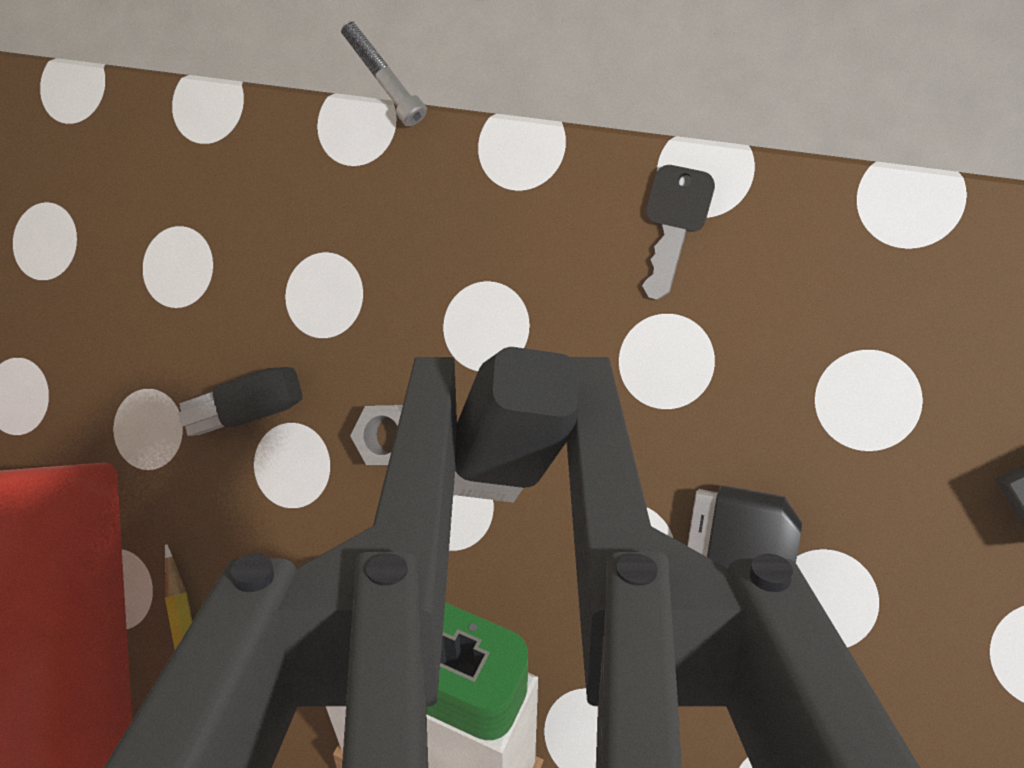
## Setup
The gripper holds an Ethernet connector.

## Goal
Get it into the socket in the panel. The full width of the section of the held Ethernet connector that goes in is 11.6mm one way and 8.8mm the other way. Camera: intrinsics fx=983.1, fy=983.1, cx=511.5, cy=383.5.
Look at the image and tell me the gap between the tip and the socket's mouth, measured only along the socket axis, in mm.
86.7 mm
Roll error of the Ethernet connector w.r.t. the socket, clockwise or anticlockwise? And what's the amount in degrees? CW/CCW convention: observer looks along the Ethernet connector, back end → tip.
anticlockwise, 23°
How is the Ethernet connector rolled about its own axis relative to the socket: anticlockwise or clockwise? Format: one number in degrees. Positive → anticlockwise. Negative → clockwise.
23
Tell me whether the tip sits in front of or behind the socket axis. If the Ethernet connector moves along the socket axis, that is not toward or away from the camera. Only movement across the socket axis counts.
in front
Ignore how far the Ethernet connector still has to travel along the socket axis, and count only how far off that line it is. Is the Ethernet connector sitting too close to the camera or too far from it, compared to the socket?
Too close
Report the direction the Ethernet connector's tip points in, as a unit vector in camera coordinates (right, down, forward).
[-0.20, 0.41, 0.89]
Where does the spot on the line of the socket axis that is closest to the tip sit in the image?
(435, 443)
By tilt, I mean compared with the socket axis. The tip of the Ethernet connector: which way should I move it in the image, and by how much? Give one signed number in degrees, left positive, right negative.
-10°
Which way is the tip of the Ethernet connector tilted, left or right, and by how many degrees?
Left, 10 degrees
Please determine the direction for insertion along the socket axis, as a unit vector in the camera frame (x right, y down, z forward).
[0.00, 0.65, 0.76]
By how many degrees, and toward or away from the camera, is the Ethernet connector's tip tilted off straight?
17 degrees, away from the camera.
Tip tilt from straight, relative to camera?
17° away from the camera.
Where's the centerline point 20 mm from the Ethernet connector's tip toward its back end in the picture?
(504, 439)
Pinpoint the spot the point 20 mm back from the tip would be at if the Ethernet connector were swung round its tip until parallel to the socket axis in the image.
(478, 408)
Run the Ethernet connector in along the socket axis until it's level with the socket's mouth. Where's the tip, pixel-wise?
(491, 688)
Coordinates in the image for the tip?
(482, 481)
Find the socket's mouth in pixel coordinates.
(457, 656)
